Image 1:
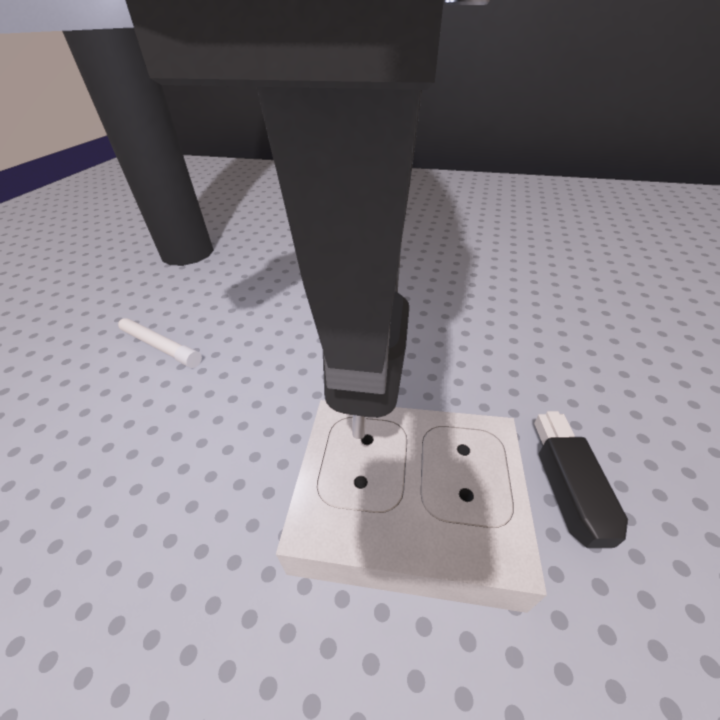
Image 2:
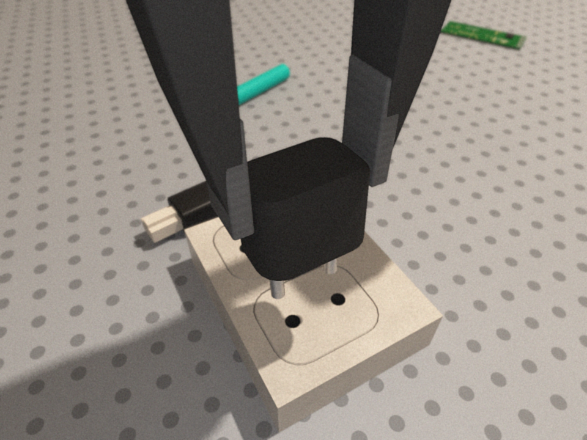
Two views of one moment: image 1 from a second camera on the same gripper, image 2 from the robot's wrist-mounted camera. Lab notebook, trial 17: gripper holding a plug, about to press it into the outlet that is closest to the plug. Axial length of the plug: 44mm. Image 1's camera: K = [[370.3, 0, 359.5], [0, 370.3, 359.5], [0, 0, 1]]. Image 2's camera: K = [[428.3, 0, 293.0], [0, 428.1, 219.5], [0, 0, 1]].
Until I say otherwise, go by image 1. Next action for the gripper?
Swing the plug's top 4° to the left, pivoting on its lower end. Move the plug 5.9 mm nearer to the camera. Then guide it straight in.

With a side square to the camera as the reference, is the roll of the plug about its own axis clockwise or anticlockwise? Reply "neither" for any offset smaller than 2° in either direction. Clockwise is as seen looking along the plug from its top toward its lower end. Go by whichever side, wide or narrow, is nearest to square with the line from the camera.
clockwise

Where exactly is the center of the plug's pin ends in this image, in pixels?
(362, 413)

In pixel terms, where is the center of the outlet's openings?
(364, 459)

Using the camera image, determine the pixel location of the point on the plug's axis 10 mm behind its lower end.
(363, 395)

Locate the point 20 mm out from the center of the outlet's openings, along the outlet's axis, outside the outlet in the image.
(362, 429)

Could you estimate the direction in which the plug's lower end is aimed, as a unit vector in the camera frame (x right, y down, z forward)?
[-0.04, 0.73, 0.68]

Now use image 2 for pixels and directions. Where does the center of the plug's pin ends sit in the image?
(304, 281)

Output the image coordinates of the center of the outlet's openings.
(315, 310)

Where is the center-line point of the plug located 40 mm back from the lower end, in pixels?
(300, 180)

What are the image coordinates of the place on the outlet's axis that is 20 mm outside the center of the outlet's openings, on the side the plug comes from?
(318, 276)

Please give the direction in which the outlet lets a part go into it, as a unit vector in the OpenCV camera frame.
[-0.01, 0.70, 0.71]

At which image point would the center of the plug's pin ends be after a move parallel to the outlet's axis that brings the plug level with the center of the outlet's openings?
(303, 319)

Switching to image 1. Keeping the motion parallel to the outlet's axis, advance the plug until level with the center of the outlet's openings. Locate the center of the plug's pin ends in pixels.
(363, 446)

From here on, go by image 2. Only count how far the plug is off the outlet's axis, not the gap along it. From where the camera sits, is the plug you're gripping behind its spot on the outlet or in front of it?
In front
